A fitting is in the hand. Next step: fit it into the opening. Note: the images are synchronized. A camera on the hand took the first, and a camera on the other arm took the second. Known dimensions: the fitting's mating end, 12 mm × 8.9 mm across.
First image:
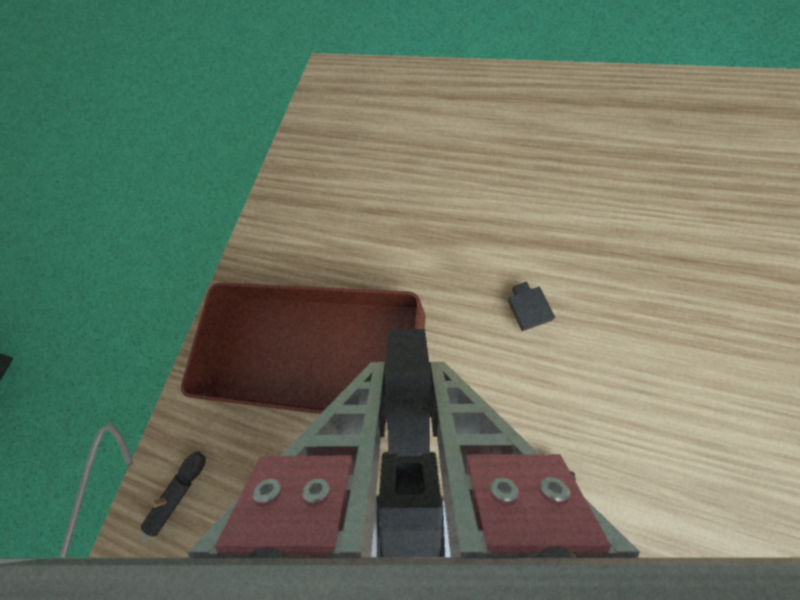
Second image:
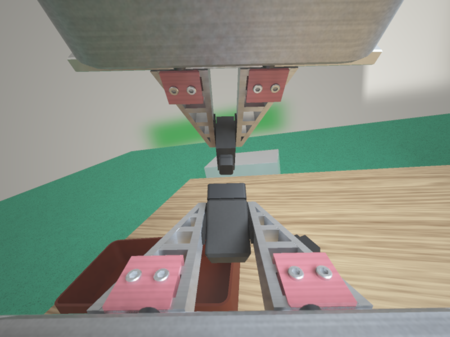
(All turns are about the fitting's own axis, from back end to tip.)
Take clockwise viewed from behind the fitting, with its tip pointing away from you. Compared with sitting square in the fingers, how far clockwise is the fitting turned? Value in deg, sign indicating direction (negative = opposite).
0
